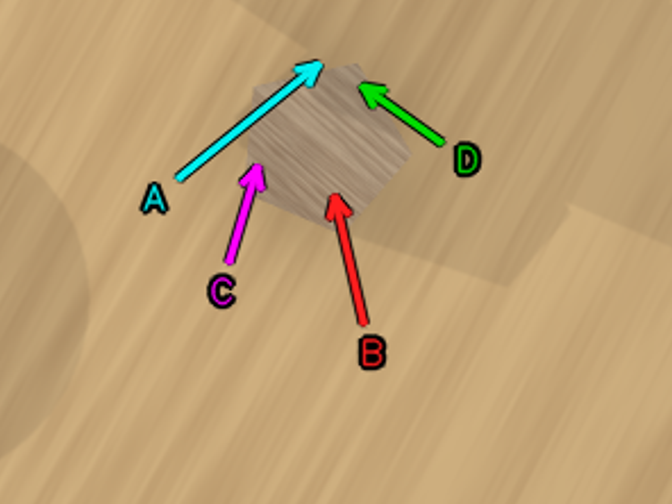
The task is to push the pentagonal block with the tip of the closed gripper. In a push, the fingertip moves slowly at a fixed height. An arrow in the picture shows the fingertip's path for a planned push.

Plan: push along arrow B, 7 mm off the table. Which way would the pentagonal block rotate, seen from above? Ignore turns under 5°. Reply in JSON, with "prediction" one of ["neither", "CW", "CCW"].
{"prediction": "neither"}
